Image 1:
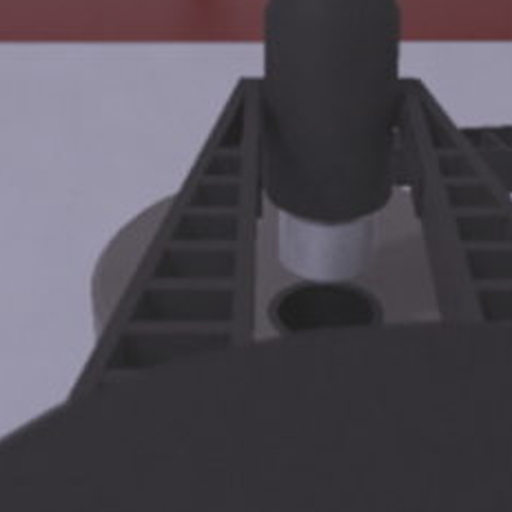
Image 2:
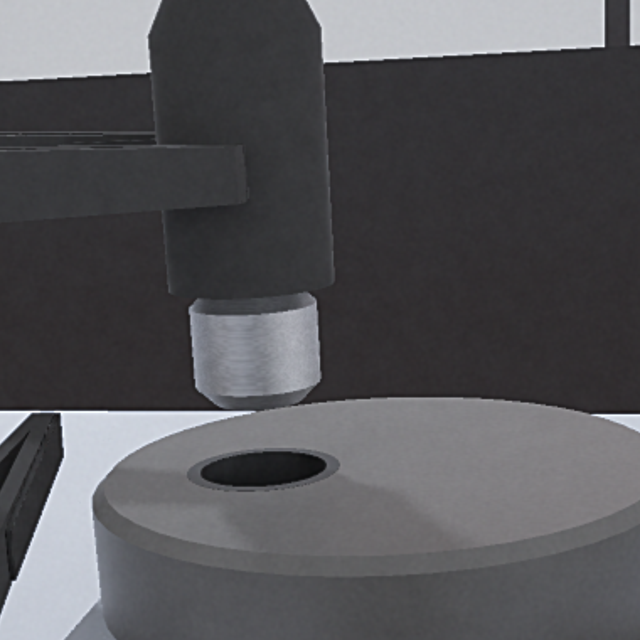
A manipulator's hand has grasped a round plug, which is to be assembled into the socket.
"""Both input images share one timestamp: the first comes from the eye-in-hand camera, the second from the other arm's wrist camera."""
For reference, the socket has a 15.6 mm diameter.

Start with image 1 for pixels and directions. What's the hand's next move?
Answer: It's lined up and straight, so push it straight in.
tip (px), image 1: (326,266)
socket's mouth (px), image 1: (325,312)
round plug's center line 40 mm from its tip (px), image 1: (332,29)
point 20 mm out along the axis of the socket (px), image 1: (328,203)
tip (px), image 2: (259,399)
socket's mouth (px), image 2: (263,468)
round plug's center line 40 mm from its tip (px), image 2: (236,59)
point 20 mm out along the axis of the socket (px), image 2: (252,307)
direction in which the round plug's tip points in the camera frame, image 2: [0.05, 0.97, 0.25]
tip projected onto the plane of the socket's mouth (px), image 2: (264,468)
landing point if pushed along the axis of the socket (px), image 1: (325,311)
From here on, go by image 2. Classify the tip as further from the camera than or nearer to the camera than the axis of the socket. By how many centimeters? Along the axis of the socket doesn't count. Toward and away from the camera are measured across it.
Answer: 0.00 cm
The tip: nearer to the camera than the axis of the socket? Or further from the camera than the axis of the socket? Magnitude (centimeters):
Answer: 0.00 cm
